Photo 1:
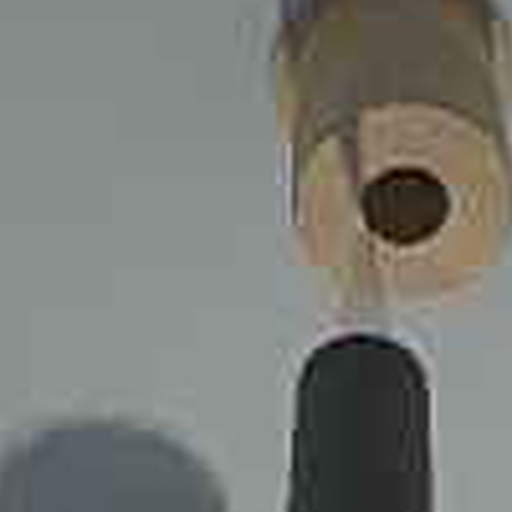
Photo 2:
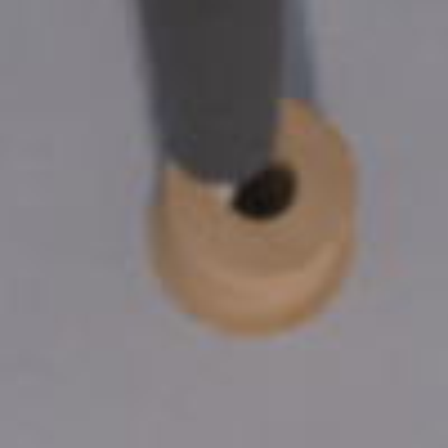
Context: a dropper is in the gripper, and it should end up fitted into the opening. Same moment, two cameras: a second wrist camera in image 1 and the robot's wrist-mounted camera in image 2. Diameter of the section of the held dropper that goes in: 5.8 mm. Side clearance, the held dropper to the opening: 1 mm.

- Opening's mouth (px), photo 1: (405, 206)
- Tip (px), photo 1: (365, 235)
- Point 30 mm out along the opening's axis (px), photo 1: (422, 398)
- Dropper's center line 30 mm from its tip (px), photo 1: (361, 426)
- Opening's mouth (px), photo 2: (259, 184)
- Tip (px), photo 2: (225, 197)
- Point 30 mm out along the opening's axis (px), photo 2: (272, 106)
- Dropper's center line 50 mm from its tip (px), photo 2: (214, 38)
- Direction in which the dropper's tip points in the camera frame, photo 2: [-0.01, 0.31, 0.95]
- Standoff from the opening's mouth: 1.8 mm
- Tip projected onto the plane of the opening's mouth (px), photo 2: (224, 201)
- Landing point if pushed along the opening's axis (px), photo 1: (364, 225)
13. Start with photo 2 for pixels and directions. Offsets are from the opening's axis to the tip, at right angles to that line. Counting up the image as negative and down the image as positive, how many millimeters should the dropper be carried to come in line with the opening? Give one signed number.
-1.8 mm
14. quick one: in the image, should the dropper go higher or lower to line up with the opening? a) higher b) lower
a
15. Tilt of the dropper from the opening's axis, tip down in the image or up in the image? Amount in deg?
Down, 1.2 degrees
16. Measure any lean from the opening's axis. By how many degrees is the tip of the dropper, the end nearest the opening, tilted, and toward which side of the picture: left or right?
1.9° to the right
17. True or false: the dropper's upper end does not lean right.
true
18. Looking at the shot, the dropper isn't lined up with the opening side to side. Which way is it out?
Left
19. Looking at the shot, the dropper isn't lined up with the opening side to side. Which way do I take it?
Right
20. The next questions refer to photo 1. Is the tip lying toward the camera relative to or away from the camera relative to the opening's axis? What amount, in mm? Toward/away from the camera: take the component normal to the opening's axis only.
Away, 1.5 mm
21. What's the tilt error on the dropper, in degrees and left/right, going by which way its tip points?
1.8° right
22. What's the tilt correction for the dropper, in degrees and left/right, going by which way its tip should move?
1.8° left
